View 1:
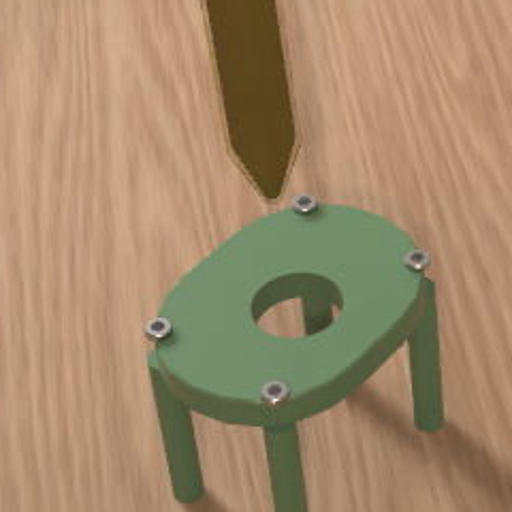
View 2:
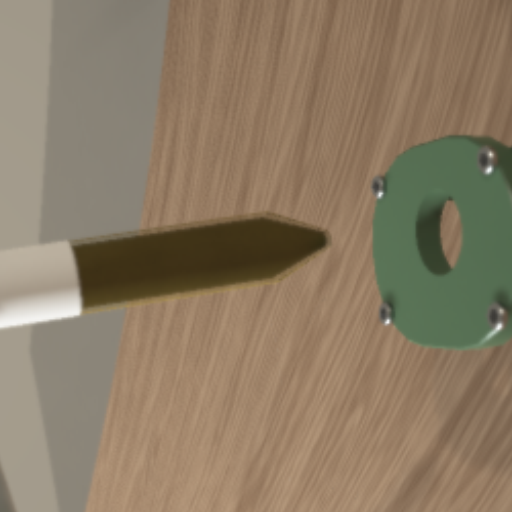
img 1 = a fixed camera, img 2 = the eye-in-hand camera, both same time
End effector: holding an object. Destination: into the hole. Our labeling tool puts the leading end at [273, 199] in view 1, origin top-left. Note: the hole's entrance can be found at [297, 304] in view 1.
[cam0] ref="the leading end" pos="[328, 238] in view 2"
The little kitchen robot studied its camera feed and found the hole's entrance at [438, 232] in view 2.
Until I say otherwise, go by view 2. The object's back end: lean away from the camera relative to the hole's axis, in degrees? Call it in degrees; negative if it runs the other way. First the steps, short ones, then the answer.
If it were straight, the object would be seen about 62° from end-on
It's seen about 66° from end-on
Its back end leans 66 - 62 = 4° farther from the camera, so its leading end points closer to the camera
Answer: 4

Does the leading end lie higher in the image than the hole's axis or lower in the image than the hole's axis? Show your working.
Leading end at [328, 238], hole at [438, 232]
Gap along the axis ≈ 22.3 mm
Pushed straight in, it lands at [442, 236]
Its miss has a component of 4.5 px down in the image
Scale that way ≈ 6.25 px/mm
Offset = 4.5 / 6.25 = 0.7 mm
Answer: Lower

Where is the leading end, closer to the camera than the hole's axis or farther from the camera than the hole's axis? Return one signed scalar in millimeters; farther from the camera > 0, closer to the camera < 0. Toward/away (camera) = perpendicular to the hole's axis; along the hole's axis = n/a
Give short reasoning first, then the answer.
View 2: leading end at [328, 238], hole at [438, 232]
View 1: leading end at [273, 199], hole at [297, 304]
Let g be the gap along the axis, d the offset away from view 2's camera, and s the offset downward in view 2
s ≈ 0.7 mm
In view 2 it looks 17.4 mm out along the axis: 0.82 g + 0.58 d = 17.4
In view 1 it looks -1.5 mm across the axis (right is positive): 0.76 d - 0.65 s = -1.5
Solving: g = 22.2 mm, d = -1.4 mm
Answer: -1.4

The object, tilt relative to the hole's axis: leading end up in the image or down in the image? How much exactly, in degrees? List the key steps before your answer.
Leading end at [328, 238]
50 mm back along its center line: [10, 287]
If it were straight, that would be at [8, 248]
The difference has a component of 40.1 px down in the image
At about 7.02 px/mm, that's 40.1 / 7.02 = 5.7 mm
Its back end leans asin(5.7 / 50) = 7° that way, so its leading end points up in the image
Answer: Up, 7°
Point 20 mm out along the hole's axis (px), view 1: [284, 208]
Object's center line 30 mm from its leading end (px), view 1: [244, 21]
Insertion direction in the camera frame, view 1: [-0.03, 0.77, 0.64]
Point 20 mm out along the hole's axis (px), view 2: [336, 233]
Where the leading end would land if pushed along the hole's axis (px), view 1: [287, 307]

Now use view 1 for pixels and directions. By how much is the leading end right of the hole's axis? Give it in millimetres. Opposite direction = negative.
-1.5

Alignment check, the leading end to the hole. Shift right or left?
Right
